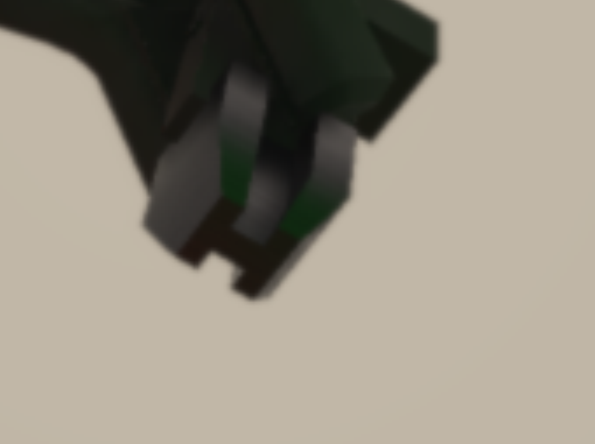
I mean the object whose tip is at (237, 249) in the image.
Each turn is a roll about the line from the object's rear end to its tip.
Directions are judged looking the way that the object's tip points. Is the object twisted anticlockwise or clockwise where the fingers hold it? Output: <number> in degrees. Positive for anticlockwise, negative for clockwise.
-20
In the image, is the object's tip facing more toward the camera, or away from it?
Toward
